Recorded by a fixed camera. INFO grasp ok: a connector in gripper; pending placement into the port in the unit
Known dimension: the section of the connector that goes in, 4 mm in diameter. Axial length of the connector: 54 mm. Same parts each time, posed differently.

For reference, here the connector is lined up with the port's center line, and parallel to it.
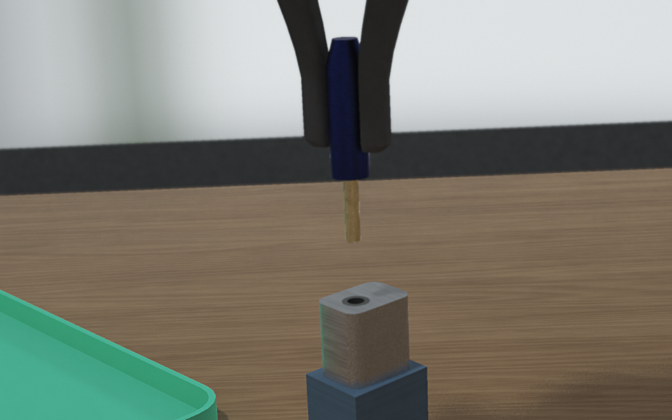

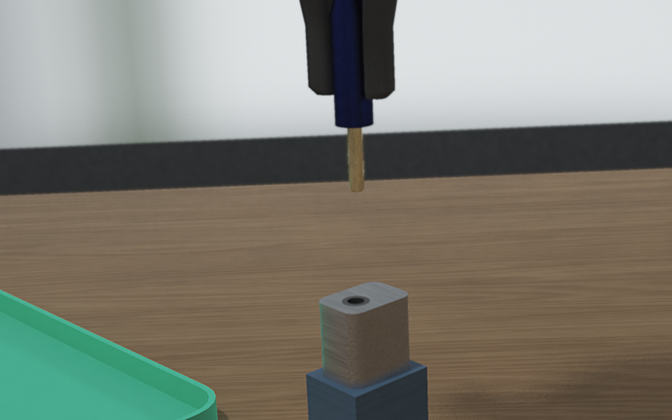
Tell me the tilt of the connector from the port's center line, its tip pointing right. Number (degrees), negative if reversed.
0
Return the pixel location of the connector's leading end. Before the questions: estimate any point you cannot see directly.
(357, 190)

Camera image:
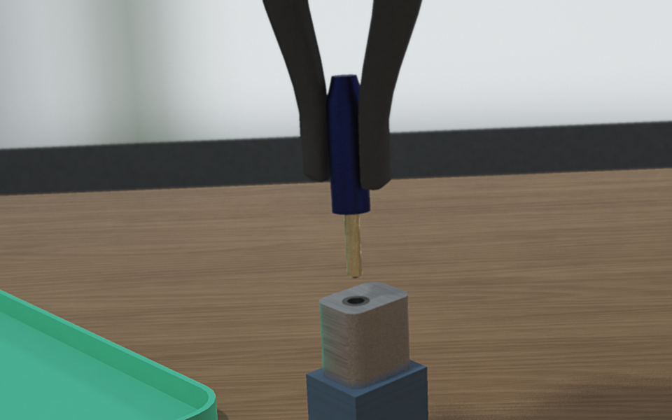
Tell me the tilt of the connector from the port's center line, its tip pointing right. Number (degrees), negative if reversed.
1
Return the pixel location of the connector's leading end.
(354, 276)

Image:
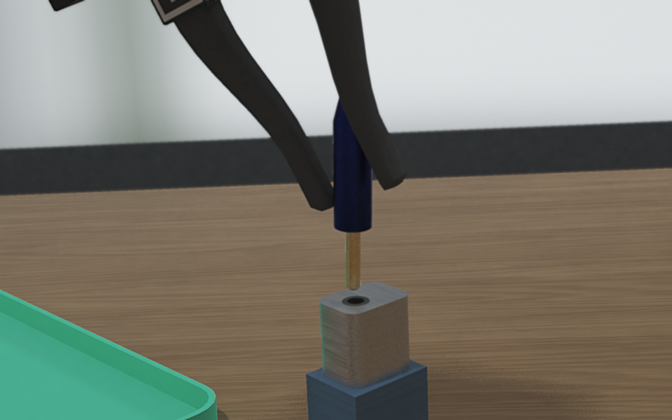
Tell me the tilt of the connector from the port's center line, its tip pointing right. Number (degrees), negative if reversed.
-2
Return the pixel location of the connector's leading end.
(353, 288)

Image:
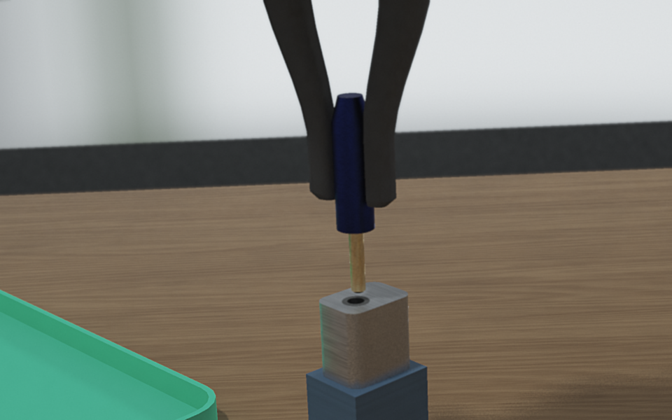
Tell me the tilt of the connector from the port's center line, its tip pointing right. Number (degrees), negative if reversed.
0
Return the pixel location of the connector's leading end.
(358, 291)

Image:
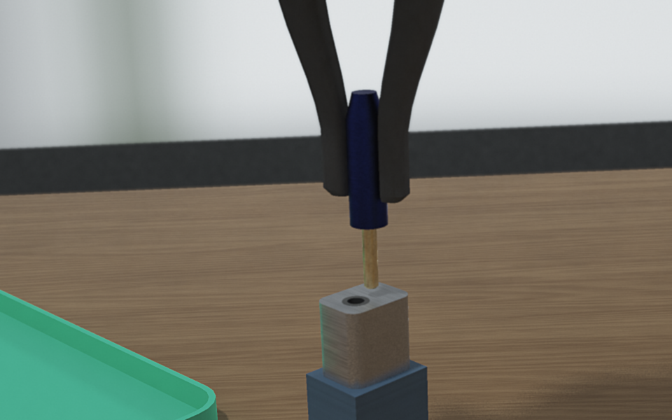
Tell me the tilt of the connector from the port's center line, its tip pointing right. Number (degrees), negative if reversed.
0
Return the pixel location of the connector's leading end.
(371, 287)

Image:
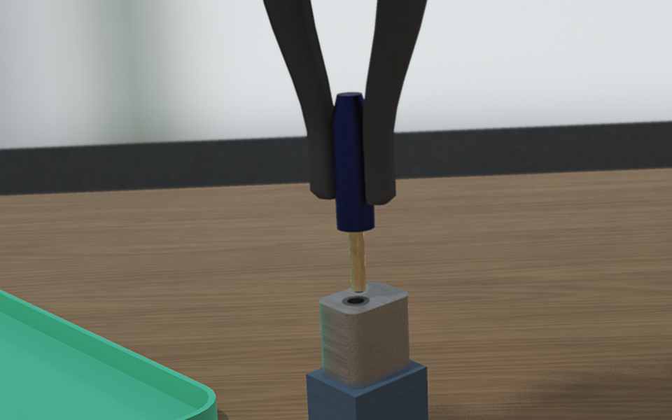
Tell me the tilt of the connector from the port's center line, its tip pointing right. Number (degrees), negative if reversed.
0
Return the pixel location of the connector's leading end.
(359, 291)

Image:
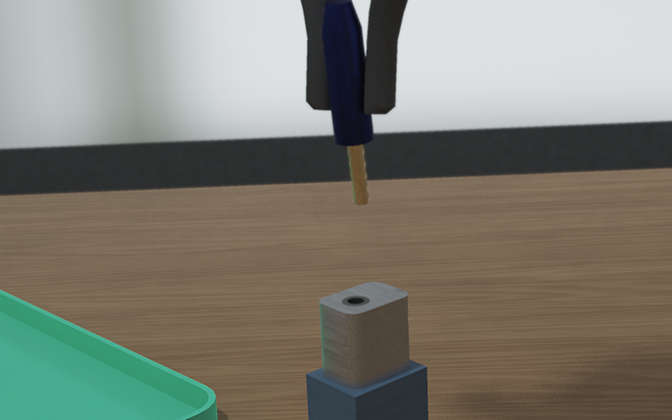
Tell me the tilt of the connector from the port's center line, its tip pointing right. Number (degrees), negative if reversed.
4
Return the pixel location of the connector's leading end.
(361, 203)
